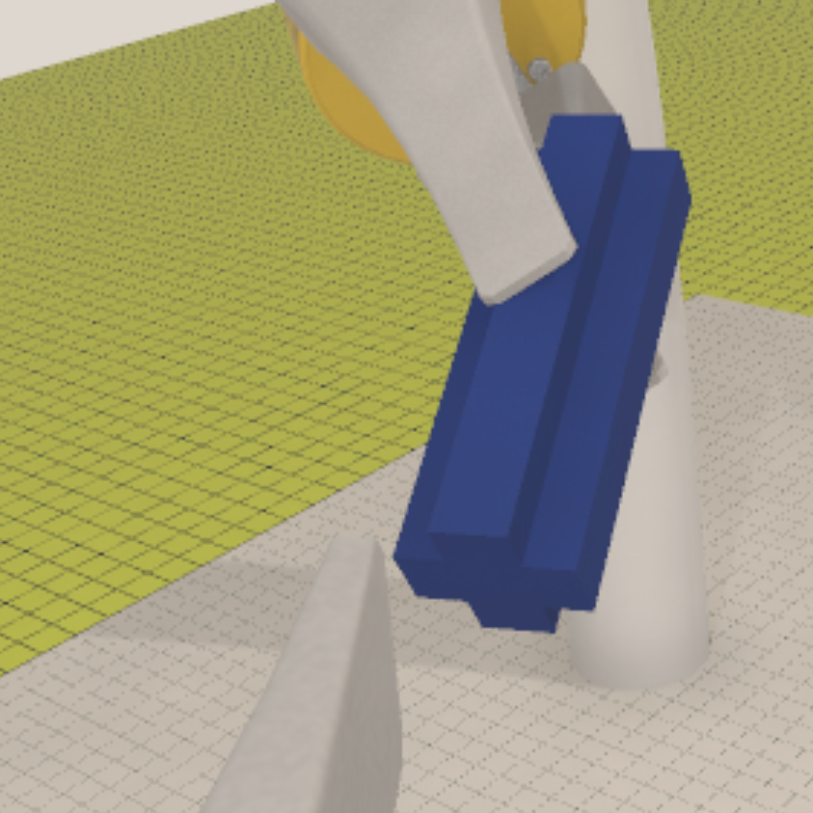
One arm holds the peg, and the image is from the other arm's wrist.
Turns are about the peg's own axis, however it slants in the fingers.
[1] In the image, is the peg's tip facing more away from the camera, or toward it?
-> toward
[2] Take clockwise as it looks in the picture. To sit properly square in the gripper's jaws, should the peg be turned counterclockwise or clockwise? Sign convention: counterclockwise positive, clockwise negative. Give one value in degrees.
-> 15.2
